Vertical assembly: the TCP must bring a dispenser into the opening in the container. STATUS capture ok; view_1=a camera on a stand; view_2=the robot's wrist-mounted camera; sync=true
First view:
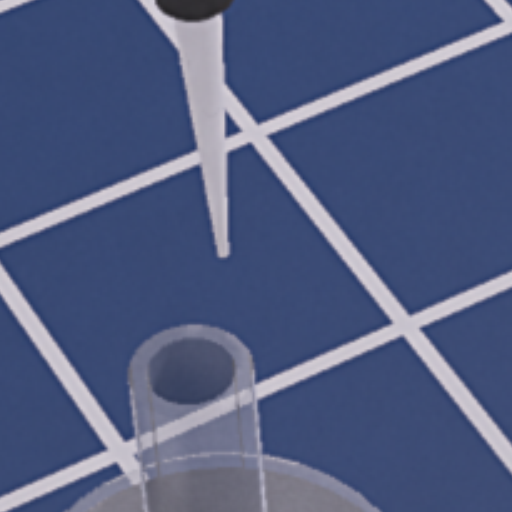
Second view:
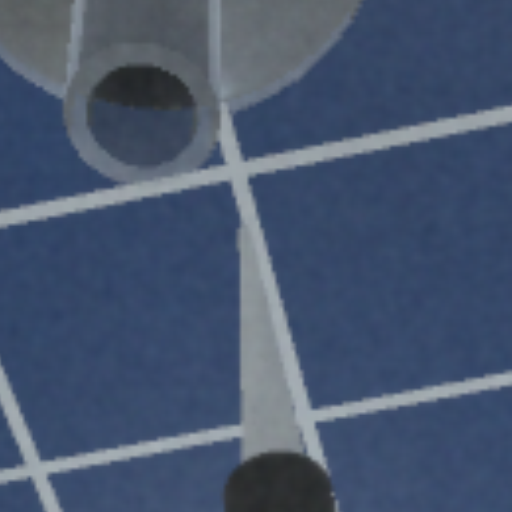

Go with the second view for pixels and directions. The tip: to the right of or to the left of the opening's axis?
Right
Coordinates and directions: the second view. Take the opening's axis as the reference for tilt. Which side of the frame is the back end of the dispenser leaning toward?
Right
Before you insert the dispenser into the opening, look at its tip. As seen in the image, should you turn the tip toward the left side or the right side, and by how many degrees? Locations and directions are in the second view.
The right side, 3 degrees
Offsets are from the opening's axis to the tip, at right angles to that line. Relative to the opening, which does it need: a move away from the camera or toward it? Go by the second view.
toward
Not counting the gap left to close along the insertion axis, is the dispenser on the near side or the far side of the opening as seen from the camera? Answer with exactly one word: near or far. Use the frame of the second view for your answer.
far
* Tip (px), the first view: (223, 254)
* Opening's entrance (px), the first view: (191, 371)
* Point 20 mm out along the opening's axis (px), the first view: (178, 253)
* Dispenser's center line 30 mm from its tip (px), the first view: (202, 60)
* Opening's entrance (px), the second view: (142, 116)
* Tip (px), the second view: (244, 229)
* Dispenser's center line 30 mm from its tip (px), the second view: (269, 424)
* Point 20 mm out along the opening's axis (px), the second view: (136, 234)
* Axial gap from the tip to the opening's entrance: 8 mm
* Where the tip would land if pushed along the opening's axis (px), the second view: (244, 183)
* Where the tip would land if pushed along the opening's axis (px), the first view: (227, 301)
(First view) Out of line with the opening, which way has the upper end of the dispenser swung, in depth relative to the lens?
Away from the lens
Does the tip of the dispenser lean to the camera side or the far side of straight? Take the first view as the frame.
It leans to the camera side, by 3°.
